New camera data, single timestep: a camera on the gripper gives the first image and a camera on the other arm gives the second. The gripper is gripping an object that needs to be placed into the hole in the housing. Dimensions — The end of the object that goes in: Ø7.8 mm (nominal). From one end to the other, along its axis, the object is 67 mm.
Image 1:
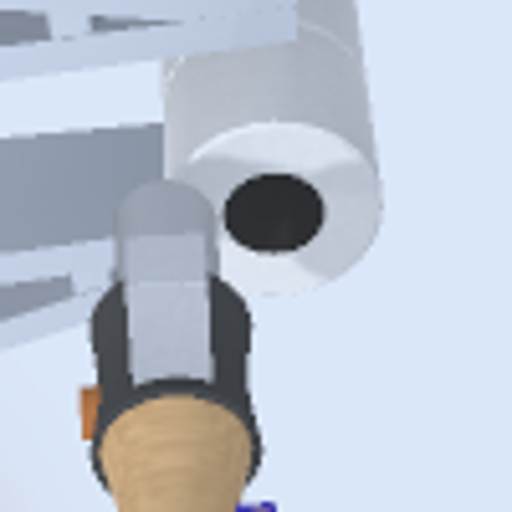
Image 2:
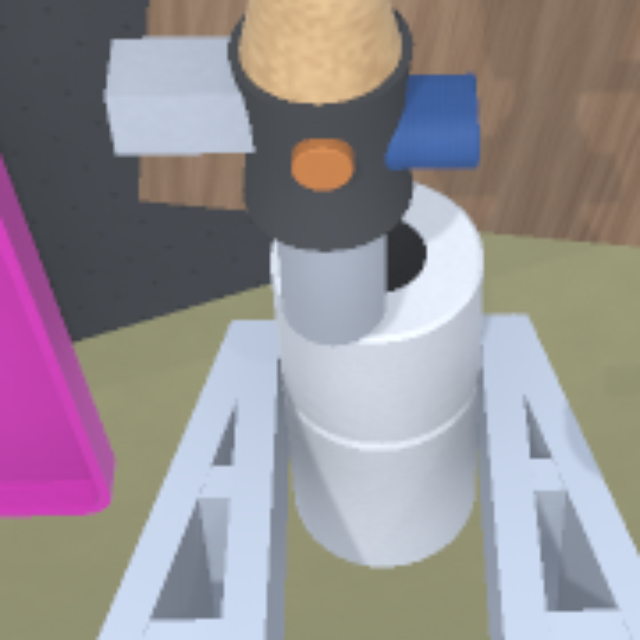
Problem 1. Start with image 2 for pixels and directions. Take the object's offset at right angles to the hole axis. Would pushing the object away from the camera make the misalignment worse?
No
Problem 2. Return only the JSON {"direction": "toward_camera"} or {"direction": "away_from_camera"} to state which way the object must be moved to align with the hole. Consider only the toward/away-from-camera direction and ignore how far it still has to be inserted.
{"direction": "away_from_camera"}
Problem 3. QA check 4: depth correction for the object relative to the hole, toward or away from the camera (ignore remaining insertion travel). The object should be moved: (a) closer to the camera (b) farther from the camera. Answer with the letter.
b
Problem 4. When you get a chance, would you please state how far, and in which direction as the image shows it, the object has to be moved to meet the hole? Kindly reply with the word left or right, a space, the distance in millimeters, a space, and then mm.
right 3 mm
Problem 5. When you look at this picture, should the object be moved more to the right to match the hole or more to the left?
right
